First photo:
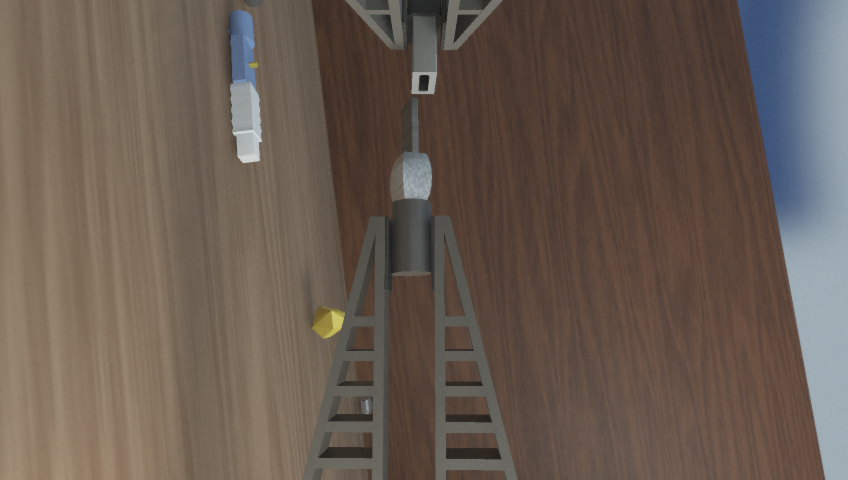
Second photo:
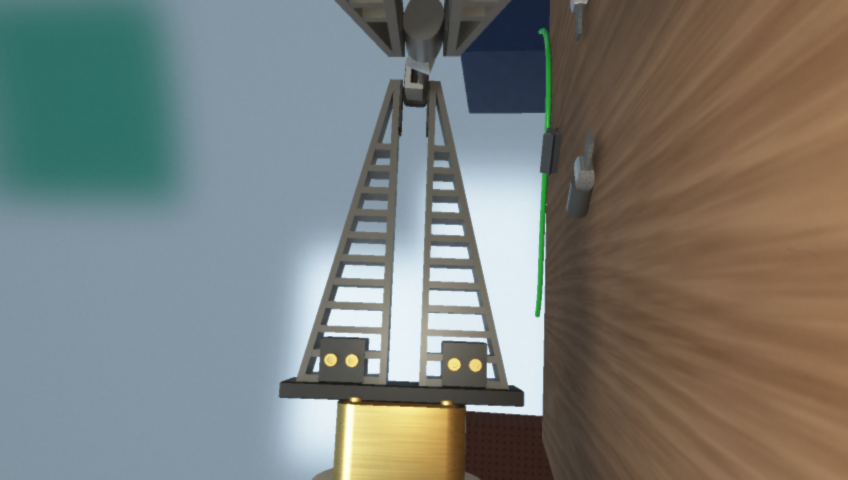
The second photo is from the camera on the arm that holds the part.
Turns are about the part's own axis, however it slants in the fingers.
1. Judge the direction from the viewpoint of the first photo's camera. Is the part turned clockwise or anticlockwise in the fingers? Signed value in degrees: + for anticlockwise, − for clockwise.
-22
